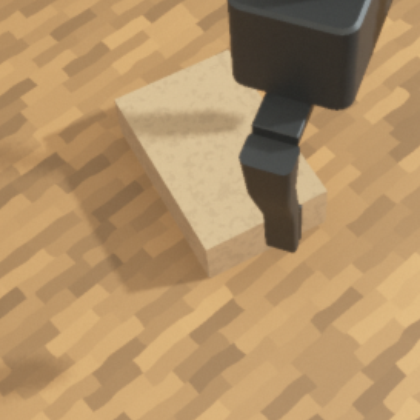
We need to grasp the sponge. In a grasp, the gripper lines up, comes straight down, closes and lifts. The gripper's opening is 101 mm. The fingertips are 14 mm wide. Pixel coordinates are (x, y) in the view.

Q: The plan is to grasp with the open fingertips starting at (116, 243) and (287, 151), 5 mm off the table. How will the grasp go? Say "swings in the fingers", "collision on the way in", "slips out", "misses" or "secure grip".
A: secure grip
